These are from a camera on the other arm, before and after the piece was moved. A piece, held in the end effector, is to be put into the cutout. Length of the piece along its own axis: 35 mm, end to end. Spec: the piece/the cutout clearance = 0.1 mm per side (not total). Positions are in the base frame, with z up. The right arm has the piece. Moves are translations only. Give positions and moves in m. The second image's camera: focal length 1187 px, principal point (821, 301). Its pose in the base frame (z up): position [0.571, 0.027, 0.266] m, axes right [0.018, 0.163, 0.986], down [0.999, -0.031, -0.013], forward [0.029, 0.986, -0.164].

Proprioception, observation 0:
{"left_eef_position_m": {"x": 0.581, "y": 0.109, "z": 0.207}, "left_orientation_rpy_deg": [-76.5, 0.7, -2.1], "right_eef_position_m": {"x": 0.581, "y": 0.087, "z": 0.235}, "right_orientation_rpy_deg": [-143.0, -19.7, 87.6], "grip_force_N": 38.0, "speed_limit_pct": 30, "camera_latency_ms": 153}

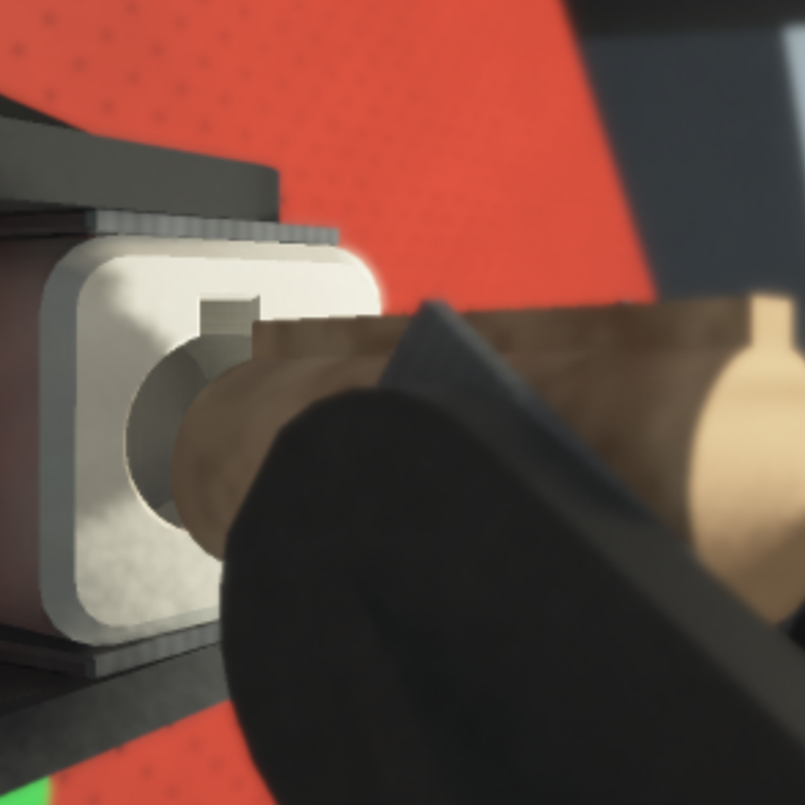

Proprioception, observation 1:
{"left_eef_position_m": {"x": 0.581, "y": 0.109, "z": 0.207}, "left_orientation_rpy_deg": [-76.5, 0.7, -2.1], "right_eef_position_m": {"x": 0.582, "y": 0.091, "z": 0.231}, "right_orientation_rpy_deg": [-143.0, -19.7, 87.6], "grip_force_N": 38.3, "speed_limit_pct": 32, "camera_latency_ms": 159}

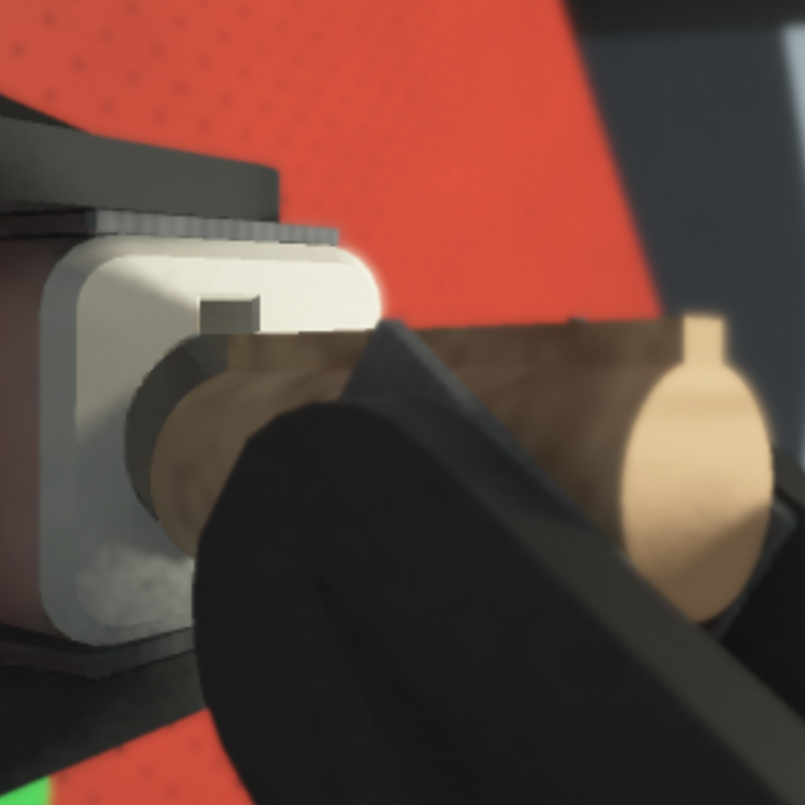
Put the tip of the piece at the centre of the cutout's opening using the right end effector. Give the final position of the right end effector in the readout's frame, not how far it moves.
{"x": 0.580, "y": 0.092, "z": 0.229}
